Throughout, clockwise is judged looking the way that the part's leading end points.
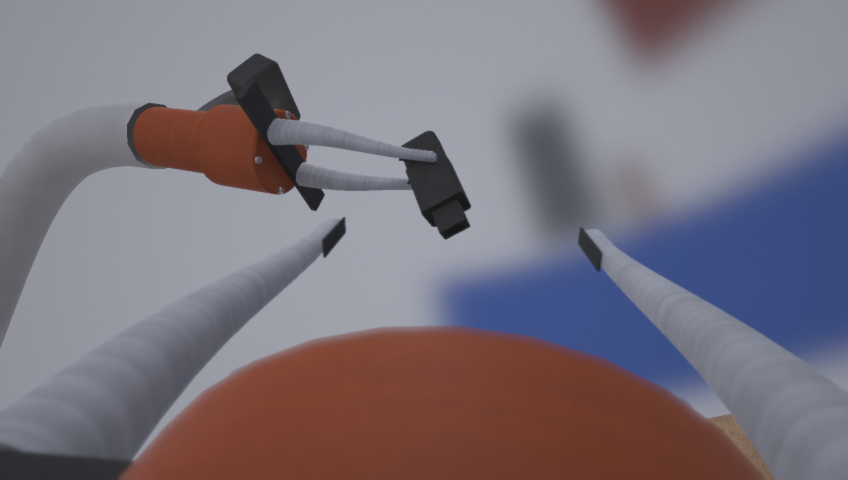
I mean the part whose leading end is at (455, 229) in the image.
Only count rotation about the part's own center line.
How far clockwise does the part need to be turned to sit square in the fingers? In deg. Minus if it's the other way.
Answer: -13
